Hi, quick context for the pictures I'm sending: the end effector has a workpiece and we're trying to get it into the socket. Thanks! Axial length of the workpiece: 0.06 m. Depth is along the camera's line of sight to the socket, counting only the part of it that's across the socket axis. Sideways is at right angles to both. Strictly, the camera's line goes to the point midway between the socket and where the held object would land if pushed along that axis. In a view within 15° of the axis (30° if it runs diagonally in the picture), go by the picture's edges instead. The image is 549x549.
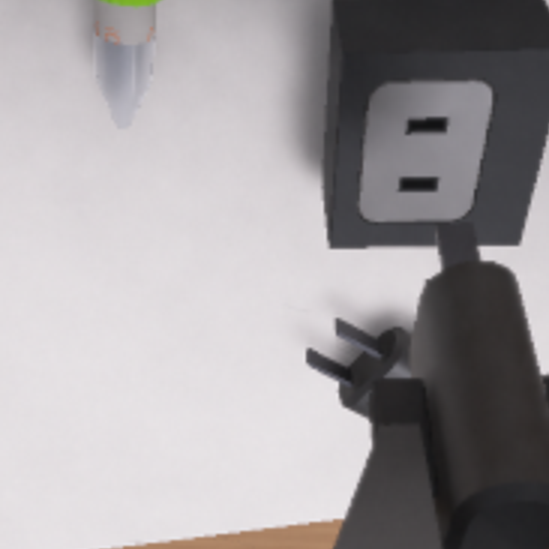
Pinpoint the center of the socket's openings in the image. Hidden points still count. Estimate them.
(422, 155)

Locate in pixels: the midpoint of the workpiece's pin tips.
(447, 253)

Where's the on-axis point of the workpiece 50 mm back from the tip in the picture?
(492, 490)

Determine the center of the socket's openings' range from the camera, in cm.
19.4 cm

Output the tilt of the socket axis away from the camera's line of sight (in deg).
30°

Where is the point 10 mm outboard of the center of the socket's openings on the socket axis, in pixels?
(429, 182)

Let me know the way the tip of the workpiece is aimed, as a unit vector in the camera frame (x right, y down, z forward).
[0.01, -0.83, 0.56]

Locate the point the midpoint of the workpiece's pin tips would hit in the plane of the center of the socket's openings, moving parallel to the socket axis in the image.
(421, 156)

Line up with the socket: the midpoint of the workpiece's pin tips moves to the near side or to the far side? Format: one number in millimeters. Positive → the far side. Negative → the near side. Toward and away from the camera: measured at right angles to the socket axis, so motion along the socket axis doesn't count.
0.0

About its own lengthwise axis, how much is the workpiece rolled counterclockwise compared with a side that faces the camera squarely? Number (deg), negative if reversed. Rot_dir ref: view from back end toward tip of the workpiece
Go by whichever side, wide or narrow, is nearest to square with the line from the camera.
-17

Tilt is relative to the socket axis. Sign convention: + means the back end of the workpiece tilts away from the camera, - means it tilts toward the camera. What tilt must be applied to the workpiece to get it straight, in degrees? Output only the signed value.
-7

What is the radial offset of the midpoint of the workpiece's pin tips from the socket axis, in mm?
0.2 mm
